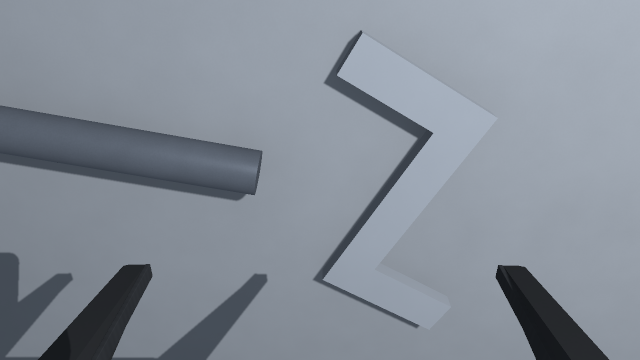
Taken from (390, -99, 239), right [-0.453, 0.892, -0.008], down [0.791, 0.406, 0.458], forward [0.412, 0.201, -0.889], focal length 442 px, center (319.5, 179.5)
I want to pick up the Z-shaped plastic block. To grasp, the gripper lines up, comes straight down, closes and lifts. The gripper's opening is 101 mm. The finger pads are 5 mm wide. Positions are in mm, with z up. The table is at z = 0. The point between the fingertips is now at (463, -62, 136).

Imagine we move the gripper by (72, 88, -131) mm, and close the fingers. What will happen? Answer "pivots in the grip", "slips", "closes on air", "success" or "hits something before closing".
success
